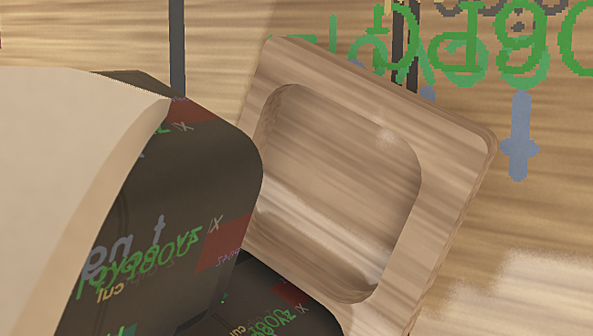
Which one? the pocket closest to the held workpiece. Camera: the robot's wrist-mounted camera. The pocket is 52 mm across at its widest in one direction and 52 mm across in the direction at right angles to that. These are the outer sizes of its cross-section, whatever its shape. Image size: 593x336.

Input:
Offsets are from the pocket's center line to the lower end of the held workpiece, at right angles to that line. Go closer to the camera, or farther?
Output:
Closer.
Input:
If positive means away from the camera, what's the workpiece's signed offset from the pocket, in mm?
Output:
+12 mm
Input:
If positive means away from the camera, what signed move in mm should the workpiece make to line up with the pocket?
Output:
-12 mm
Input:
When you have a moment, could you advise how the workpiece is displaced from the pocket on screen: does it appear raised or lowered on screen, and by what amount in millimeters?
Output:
Raised, 13 mm
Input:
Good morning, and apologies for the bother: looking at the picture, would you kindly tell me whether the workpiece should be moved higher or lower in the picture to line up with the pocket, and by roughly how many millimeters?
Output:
Lower, by 13 mm
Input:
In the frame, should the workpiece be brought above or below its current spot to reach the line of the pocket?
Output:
Below
